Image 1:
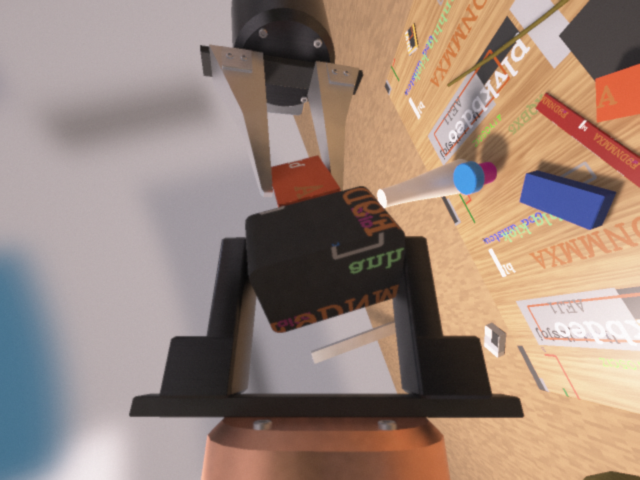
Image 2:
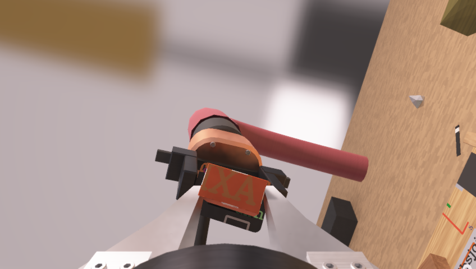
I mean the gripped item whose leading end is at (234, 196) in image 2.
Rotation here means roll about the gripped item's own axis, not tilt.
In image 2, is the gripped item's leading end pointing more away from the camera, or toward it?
Away

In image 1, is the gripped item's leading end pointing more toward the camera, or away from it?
Toward

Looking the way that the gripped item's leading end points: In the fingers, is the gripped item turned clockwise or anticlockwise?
Clockwise
